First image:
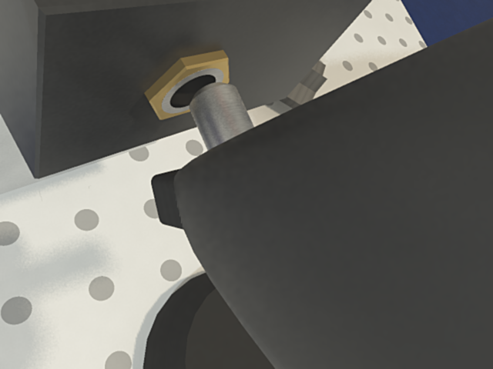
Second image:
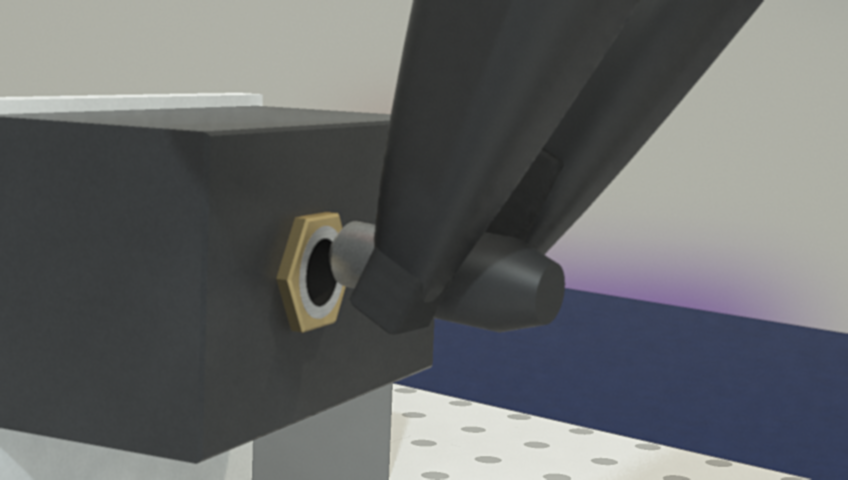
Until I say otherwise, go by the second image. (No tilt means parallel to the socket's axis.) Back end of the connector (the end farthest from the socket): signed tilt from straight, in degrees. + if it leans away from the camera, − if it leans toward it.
-6.5°

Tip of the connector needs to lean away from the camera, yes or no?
No

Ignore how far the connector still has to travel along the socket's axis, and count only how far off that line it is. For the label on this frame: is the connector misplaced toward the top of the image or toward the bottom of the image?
Top

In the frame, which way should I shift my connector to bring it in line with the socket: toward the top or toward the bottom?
bottom

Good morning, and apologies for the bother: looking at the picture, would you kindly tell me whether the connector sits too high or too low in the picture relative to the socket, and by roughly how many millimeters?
Too high, by 3 mm

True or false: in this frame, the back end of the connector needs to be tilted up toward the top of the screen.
True

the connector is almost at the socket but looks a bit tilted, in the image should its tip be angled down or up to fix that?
its tip should be angled down.

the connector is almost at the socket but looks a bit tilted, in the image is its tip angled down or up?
its tip is angled up.
